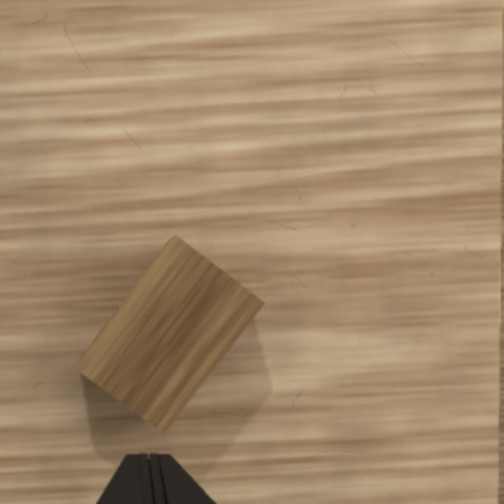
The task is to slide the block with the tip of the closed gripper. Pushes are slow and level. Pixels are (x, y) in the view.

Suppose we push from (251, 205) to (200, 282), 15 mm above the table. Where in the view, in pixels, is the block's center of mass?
(166, 333)

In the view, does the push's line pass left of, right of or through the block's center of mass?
Through it

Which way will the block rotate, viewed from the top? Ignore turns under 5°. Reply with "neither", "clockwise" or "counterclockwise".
neither
